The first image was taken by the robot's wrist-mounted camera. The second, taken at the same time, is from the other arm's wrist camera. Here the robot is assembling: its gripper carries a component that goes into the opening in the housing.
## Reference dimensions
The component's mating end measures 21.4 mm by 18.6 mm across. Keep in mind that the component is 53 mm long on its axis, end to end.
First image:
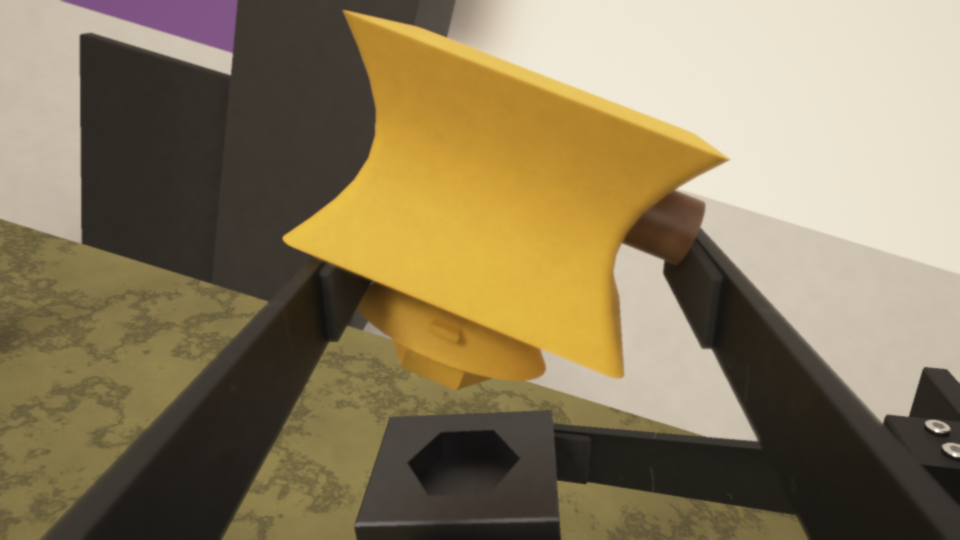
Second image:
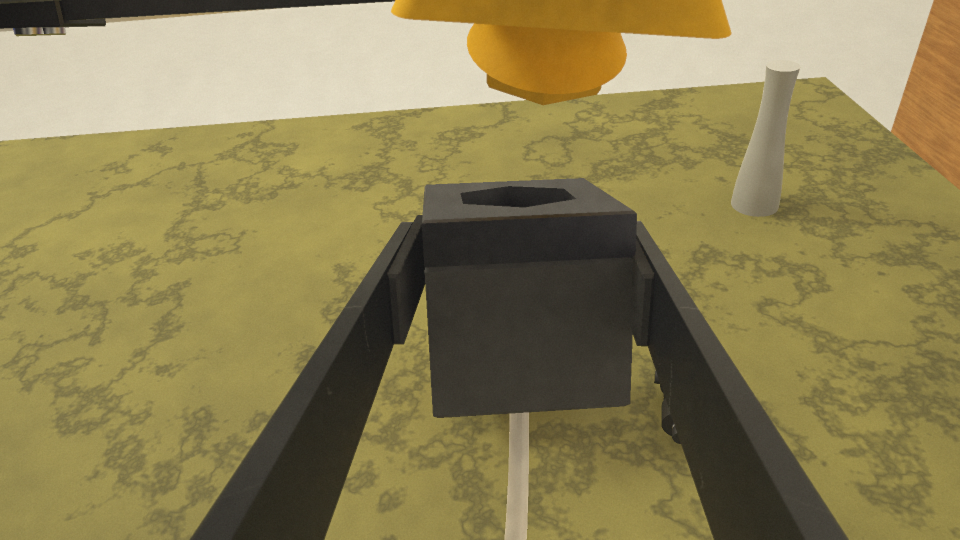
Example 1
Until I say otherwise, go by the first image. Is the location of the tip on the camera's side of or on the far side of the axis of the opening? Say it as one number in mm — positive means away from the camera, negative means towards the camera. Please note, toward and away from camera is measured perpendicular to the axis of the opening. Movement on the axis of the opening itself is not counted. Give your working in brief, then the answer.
The first image: tip at x=440, y=358, opening at x=463, y=460
The second image: tip at x=542, y=77, opening at x=516, y=195
Let g be the gap along the axis, d the offset away from the first image's camera, and s the offset to the right in the first image
s ≈ -1.8 mm
In the first image it looks 18.8 mm out along the axis: 0.79 g + 0.61 d + 0.01 s = 18.8
In the second image it looks 4.8 mm across the axis (right is positive): 0.96 d + 0.29 s = 4.8
Solving: g = 19.5 mm, d = 5.5 mm
Answer: +5.5

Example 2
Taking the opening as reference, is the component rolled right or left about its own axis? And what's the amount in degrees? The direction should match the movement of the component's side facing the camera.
left, 7°

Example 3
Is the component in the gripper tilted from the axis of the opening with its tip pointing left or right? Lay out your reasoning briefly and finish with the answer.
Tip at x=440, y=358
50 mm back along its center line: x=538, y=99
If it were straight, that would be at x=404, y=82
The difference has a component of 130.4 px right
At about 6.22 px/mm, that's 130.4 / 6.22 = 21.0 mm
Its tail end leans asin(21.0 / 50) = 25° that way, so its tip points left
Answer: left
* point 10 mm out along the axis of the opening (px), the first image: x=457, y=416
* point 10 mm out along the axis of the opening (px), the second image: x=515, y=137
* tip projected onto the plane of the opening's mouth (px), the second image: x=543, y=191
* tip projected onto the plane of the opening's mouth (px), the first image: x=451, y=444
